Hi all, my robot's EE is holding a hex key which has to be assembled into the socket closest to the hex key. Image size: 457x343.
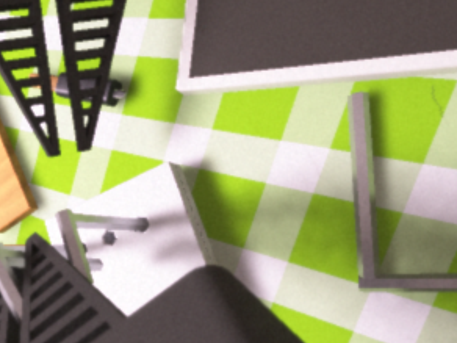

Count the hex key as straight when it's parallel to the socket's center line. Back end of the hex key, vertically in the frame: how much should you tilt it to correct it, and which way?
5°, down

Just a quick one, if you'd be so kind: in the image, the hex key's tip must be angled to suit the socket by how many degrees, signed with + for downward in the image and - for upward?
-5°

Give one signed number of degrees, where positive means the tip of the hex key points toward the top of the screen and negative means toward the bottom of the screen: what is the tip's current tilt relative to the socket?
-5

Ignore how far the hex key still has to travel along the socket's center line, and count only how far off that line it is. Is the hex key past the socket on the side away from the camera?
No

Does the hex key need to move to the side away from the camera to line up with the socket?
Yes

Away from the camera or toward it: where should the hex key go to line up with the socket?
Away from it

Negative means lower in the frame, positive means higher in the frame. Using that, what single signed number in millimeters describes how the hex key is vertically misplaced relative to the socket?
-11 mm

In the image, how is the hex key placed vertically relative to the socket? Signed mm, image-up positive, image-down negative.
-11 mm

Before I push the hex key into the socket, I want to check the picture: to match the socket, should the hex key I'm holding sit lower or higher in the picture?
higher
